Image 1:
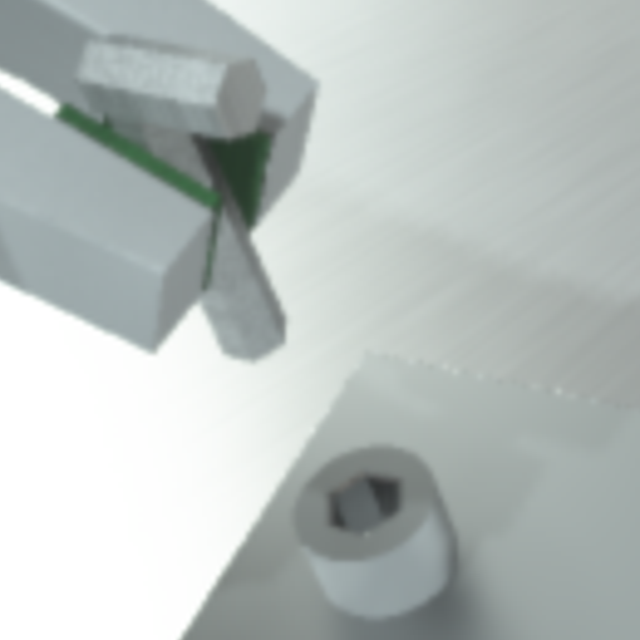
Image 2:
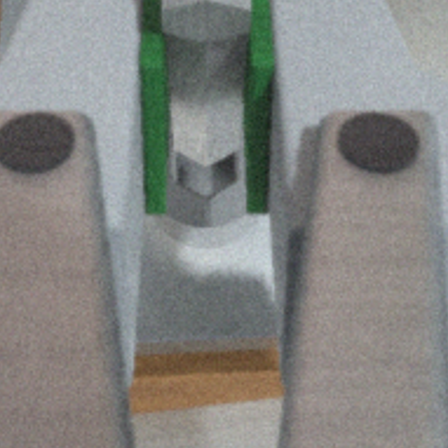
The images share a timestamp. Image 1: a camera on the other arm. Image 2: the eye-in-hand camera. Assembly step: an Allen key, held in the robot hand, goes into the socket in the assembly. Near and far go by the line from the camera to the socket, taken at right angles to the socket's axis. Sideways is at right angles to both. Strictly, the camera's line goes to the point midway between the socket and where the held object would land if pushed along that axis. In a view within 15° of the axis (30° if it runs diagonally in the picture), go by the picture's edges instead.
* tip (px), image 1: (256, 340)
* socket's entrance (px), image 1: (364, 502)
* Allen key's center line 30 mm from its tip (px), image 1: (139, 87)
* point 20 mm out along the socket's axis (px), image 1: (302, 364)
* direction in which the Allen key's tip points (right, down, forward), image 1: [0.25, 0.66, 0.71]
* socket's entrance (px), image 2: (206, 162)
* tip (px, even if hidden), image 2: (206, 132)
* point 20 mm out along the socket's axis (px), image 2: (205, 95)
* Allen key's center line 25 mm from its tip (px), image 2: (206, 14)
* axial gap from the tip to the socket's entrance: 0.022 m
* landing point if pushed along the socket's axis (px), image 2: (206, 201)
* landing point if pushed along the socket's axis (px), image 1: (327, 491)
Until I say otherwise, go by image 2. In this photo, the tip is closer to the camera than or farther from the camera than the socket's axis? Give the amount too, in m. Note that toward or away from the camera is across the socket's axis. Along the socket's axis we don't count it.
closer, 0.004 m
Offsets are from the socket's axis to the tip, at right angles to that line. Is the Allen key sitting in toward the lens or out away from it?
in
